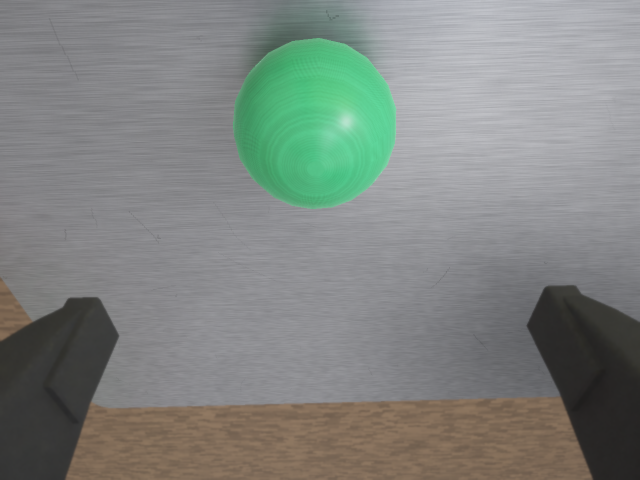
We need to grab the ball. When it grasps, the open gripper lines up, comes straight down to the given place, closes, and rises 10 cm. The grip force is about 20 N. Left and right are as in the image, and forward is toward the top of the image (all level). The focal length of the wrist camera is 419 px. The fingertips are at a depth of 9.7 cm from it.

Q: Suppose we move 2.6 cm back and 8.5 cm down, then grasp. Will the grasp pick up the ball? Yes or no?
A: No

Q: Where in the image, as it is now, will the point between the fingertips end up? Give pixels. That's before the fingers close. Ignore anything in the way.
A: (317, 197)

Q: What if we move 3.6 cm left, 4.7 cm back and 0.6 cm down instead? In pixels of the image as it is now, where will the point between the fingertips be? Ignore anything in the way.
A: (206, 396)

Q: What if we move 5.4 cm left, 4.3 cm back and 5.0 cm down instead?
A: (180, 286)
